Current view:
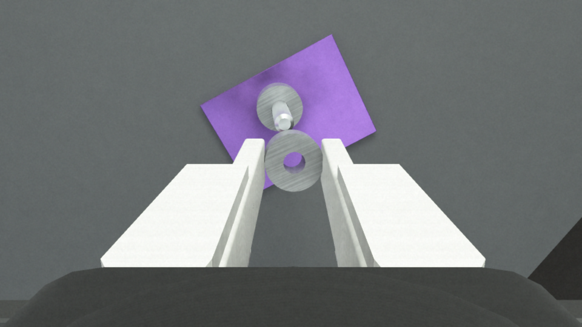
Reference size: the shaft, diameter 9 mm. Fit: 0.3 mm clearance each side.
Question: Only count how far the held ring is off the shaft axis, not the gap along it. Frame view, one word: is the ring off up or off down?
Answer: down
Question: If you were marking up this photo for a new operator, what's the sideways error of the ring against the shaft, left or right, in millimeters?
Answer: Right, 3.0 mm
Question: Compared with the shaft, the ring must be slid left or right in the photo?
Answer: Left
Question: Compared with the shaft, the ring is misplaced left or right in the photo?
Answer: Right
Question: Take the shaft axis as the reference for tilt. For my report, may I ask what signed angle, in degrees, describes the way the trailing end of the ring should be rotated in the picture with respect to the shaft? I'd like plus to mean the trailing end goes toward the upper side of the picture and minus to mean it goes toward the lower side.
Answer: -6°
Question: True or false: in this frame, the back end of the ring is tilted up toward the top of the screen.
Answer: True
